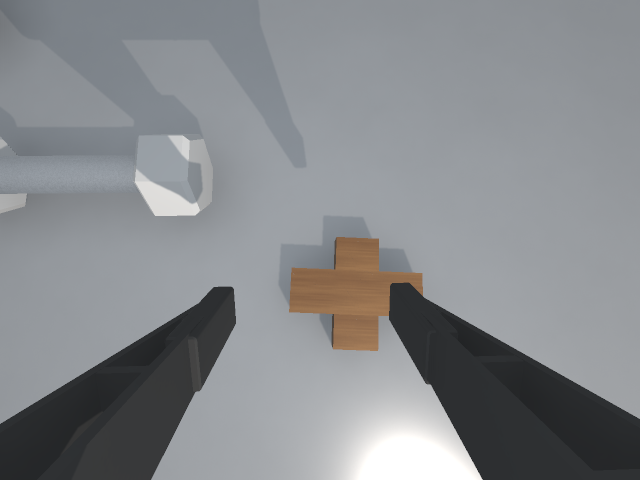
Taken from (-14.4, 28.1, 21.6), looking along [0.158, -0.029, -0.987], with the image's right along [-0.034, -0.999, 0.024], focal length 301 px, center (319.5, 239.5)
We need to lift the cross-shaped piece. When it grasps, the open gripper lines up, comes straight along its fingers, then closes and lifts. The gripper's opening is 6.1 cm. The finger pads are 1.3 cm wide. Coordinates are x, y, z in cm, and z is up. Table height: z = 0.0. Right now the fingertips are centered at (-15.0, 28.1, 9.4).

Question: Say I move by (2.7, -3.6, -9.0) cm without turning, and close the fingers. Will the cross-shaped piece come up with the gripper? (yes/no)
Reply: no

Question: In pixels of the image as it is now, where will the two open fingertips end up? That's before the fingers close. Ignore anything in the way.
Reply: (318, 257) and (404, 255)
